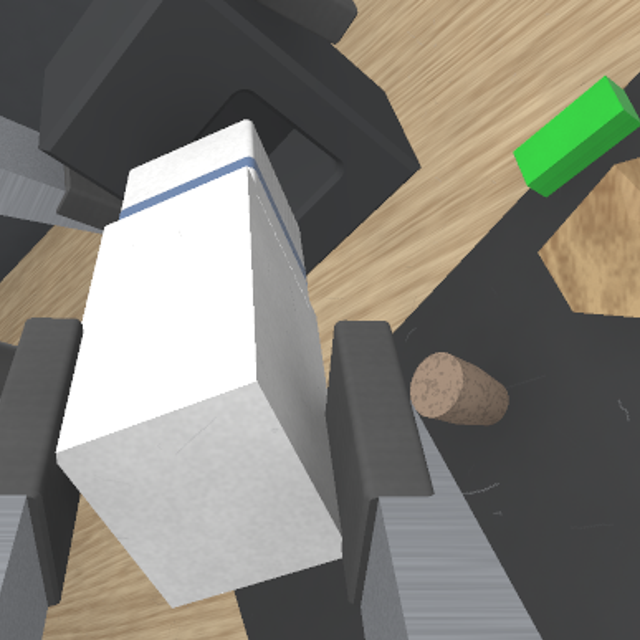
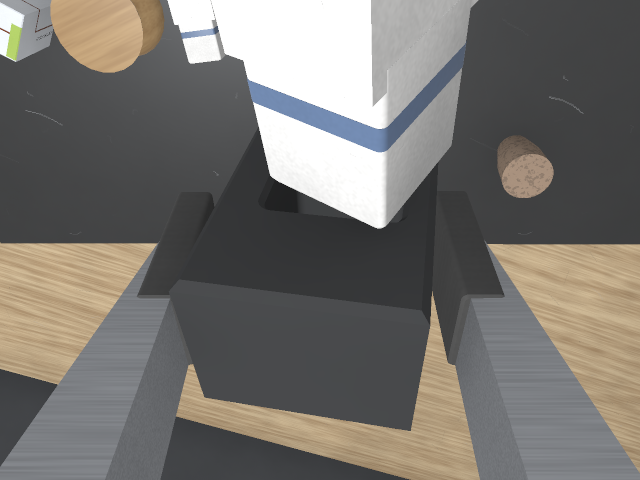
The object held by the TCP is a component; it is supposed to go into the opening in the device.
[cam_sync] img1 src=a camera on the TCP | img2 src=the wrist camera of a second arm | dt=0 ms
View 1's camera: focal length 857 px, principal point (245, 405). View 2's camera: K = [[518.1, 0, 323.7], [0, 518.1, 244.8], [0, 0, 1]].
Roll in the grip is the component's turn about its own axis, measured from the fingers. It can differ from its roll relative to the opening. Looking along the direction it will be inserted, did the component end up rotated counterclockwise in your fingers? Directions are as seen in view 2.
Yes
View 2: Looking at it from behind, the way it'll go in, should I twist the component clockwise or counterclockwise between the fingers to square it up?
clockwise
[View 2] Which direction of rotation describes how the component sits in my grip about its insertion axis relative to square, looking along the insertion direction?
Counterclockwise
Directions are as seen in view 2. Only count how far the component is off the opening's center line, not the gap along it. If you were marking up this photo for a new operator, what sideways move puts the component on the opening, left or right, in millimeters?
Left, 3.5 mm
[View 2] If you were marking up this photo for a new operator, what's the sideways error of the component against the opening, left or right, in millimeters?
Right, 3.5 mm
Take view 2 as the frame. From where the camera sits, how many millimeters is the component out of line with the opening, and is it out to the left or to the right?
3.5 mm, to the right
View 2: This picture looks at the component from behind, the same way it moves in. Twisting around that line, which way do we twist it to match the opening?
Counterclockwise.
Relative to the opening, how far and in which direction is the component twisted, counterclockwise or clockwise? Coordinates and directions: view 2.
It's twisted 26° clockwise.
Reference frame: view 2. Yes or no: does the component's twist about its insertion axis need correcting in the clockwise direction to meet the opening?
No
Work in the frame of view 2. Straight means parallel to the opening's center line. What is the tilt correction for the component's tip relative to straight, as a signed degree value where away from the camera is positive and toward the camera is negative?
-9°
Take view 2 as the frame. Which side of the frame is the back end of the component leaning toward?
Left
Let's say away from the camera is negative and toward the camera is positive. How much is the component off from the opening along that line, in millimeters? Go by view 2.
+5.6 mm
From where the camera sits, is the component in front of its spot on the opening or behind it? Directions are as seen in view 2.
in front
